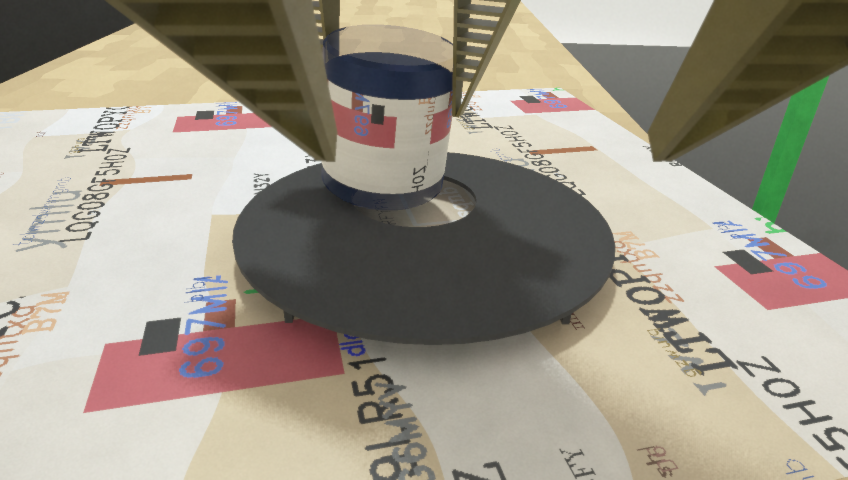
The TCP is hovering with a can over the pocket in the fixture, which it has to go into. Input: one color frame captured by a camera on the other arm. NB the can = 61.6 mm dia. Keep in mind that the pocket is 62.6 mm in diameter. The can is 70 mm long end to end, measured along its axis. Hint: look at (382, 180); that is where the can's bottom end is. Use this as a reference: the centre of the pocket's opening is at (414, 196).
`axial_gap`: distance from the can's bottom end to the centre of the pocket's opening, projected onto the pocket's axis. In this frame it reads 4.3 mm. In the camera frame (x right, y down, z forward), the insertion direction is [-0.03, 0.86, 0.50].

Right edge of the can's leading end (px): (438, 184)
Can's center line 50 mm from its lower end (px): (389, 86)
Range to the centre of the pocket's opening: 29.8 cm
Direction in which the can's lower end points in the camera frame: [-0.11, 0.82, 0.57]
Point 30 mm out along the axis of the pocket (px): (415, 140)
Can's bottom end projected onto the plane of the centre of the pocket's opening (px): (382, 188)
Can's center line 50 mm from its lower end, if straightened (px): (382, 83)
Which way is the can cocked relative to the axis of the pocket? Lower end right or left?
Left
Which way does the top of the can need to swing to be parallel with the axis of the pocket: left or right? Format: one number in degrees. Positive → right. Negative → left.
-4
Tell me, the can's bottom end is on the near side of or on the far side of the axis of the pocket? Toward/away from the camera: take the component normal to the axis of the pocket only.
Far side
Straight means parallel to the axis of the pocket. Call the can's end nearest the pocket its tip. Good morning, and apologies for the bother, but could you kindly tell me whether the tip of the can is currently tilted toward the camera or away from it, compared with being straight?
Away
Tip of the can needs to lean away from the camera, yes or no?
No
